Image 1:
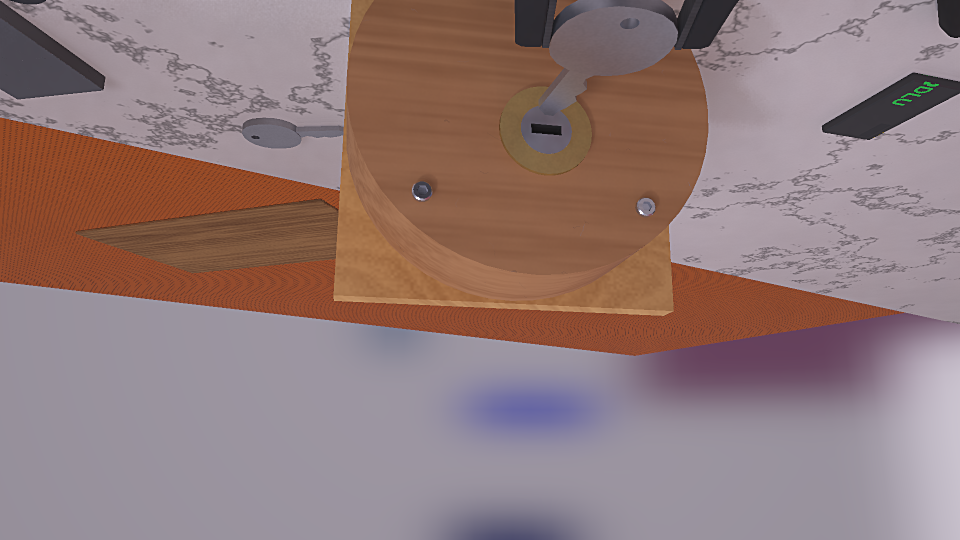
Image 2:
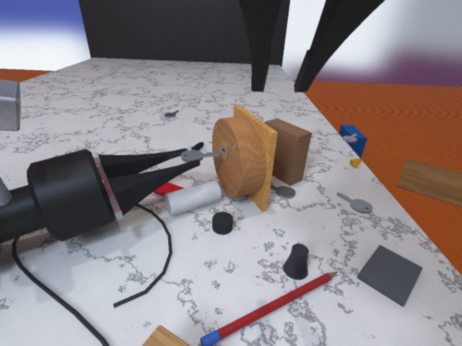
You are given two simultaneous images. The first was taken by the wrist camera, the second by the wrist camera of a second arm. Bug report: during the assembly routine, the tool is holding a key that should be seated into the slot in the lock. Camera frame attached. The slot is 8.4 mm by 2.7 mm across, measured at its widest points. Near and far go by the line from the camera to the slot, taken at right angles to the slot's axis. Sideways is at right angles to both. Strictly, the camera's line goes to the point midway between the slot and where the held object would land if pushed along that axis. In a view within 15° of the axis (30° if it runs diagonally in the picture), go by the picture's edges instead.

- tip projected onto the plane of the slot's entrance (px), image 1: (545, 116)
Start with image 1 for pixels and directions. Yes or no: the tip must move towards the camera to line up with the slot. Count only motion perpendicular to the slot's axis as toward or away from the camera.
yes
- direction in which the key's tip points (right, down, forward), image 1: [-0.29, 0.24, 0.93]
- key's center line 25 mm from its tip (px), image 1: (589, 63)
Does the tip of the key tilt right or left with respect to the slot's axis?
left
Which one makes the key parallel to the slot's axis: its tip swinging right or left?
right
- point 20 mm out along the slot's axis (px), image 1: (568, 93)
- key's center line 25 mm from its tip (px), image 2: (201, 155)
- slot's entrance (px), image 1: (546, 129)
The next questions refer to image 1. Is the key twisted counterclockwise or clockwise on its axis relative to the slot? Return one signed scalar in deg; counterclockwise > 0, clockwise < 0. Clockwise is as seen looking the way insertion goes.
0
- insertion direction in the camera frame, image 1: [-0.17, 0.25, 0.95]
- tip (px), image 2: (221, 153)
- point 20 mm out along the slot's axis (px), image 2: (208, 152)
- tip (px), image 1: (548, 111)
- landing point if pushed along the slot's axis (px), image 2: (223, 153)
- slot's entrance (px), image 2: (223, 150)
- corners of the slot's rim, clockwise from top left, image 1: (531, 123), (561, 126), (561, 135), (531, 132)
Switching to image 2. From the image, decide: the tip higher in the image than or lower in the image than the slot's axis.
lower
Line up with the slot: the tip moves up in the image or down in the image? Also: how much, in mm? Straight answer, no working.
3.3 mm up
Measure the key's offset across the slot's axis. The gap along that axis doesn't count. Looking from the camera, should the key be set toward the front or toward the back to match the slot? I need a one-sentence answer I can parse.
It should be set toward the front.
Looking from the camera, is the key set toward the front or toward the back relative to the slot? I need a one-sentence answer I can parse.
It is set toward the back.
